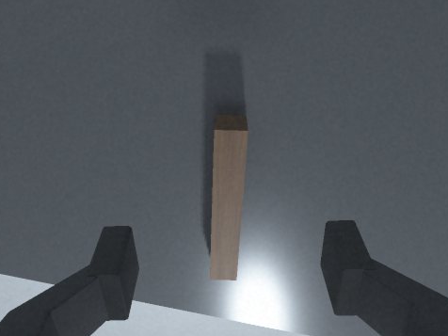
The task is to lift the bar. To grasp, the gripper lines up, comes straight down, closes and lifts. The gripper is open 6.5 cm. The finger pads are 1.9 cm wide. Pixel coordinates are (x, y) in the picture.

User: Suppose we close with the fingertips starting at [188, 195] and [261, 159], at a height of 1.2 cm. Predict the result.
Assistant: It's held firmly, and lifts cleanly.
